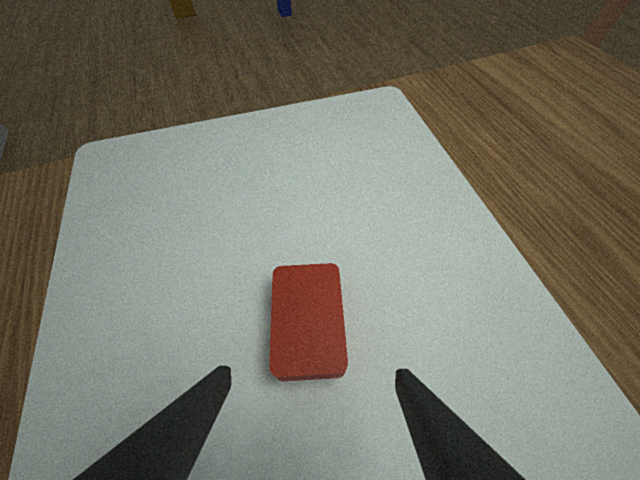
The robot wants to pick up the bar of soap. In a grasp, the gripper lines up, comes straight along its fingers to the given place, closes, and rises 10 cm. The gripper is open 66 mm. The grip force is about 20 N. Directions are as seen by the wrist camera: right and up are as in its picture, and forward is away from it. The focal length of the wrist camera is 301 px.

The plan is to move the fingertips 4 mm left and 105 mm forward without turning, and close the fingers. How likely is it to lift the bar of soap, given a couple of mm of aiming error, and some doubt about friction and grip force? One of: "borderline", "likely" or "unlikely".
likely
